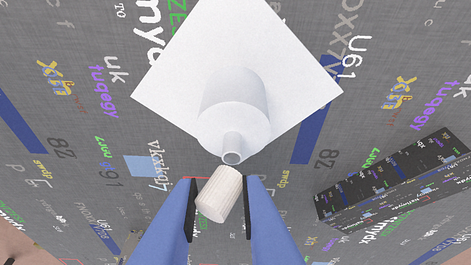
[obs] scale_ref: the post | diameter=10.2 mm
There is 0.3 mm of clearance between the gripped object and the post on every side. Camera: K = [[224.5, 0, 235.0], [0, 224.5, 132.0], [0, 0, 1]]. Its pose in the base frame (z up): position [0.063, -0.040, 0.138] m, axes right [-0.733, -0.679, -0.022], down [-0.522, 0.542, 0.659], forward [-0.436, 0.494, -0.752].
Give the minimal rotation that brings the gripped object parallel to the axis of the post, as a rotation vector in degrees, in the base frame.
[23, -16, 0]
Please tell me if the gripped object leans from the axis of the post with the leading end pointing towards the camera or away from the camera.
towards
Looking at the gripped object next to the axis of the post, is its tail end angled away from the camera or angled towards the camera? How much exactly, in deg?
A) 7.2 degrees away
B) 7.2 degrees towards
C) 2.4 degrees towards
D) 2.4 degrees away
A
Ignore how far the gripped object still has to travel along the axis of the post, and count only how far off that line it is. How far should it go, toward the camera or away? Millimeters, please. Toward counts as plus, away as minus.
-2.3 mm
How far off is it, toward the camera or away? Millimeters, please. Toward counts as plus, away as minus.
+2.3 mm
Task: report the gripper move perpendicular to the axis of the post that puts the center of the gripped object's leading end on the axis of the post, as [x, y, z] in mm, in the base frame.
[-1.4, 1.8, 0.0]
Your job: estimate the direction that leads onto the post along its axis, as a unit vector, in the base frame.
[0.00, 0.00, -1.00]
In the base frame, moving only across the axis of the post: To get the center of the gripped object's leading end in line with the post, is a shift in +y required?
yes
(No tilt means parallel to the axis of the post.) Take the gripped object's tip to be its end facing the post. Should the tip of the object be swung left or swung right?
It should be swung left.
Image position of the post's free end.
[231, 158]
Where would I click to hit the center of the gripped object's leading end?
[231, 176]
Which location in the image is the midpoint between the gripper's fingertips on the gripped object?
[219, 183]
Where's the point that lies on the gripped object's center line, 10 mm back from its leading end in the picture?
[219, 194]
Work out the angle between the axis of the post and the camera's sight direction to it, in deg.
47.9
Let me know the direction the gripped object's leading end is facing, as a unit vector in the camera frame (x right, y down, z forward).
[0.48, -0.65, 0.60]
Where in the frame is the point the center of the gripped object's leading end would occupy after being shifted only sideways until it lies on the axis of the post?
[230, 179]
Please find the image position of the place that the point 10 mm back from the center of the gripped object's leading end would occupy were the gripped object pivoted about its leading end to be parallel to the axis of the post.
[230, 195]
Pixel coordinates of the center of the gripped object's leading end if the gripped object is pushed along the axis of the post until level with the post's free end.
[232, 155]
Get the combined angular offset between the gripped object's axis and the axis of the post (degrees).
27.9
